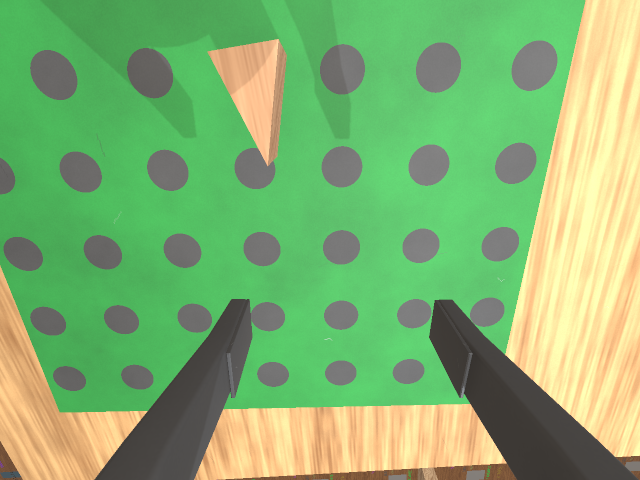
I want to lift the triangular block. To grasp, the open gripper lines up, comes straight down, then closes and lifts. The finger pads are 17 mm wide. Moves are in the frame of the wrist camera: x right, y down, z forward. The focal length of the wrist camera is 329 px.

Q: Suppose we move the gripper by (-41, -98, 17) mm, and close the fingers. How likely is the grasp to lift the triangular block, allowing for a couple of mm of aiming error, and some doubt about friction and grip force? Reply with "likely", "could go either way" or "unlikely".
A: unlikely

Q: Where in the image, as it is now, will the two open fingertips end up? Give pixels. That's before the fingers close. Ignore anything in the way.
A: (166, 87) and (325, 88)

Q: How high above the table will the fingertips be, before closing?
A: 50 mm
